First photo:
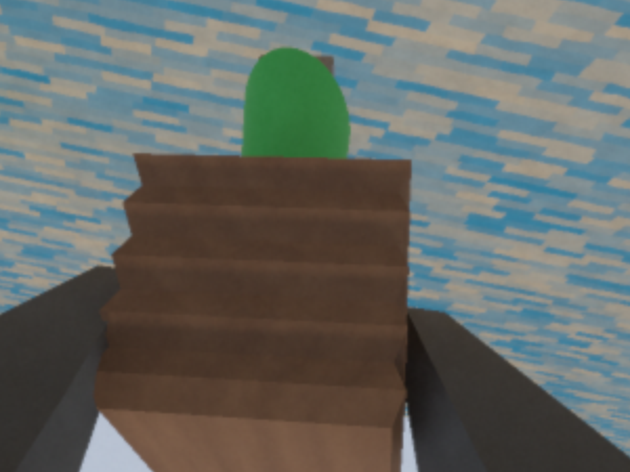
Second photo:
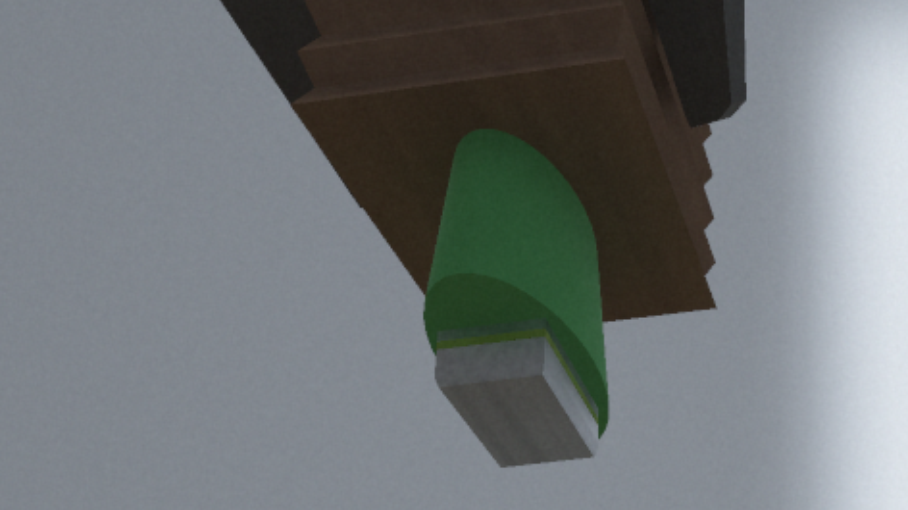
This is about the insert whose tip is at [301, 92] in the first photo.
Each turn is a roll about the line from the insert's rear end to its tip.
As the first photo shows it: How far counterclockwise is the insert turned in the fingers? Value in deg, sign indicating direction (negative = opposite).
+11
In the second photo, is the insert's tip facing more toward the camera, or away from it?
toward
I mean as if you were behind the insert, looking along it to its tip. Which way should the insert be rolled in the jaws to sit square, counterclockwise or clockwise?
clockwise
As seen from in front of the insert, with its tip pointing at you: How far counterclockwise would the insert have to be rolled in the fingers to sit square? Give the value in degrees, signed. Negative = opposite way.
+11
